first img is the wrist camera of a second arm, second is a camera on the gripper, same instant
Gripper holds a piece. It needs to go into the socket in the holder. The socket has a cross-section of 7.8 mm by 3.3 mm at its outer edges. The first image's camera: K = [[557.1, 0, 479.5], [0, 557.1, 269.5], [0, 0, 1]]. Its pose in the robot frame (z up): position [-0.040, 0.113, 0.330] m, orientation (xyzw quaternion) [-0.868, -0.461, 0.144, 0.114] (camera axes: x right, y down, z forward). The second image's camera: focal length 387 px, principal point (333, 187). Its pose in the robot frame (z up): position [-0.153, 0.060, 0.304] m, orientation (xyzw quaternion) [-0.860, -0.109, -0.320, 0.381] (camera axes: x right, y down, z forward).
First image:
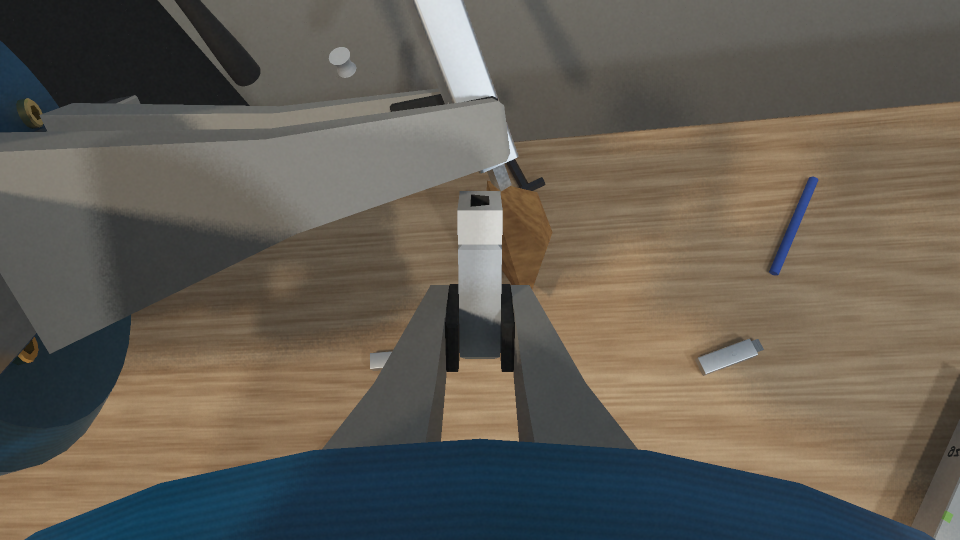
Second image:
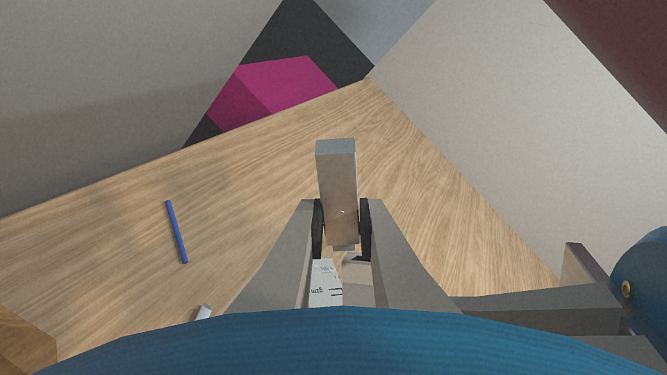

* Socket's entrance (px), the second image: (365, 258)
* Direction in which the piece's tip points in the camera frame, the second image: [0.08, 0.81, 0.58]
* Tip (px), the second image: (344, 248)

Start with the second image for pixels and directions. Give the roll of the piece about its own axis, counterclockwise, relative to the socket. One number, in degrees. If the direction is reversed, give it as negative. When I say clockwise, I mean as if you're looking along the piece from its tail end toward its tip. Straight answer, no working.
14

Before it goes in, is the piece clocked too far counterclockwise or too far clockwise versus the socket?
counterclockwise

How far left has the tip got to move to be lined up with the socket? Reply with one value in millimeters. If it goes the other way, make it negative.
-6
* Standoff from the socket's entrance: 1 mm
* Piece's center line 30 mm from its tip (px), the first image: (441, 22)
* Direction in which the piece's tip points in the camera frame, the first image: [0.36, 0.84, 0.42]
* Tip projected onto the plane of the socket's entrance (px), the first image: (502, 189)

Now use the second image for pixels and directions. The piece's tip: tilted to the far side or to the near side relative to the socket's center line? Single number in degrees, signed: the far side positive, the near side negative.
21

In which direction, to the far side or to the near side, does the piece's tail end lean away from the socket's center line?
Near side
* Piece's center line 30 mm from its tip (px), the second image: (336, 164)
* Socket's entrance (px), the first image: (480, 200)

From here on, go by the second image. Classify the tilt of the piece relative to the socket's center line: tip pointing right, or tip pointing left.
Right

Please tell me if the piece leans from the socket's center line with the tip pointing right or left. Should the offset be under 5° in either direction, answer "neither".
neither
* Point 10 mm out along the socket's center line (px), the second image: (364, 226)

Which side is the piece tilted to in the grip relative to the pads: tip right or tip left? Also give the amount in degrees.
Right, 3°
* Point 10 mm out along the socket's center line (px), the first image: (480, 143)
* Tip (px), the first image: (502, 185)
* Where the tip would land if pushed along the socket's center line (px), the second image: (344, 250)

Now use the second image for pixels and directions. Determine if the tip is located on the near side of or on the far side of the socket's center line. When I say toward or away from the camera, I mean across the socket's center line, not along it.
Far side

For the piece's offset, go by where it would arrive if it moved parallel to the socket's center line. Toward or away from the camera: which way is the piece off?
Away from the camera

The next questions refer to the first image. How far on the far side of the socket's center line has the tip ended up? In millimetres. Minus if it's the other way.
7

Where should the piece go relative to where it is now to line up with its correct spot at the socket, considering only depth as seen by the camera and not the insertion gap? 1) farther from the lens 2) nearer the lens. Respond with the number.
2
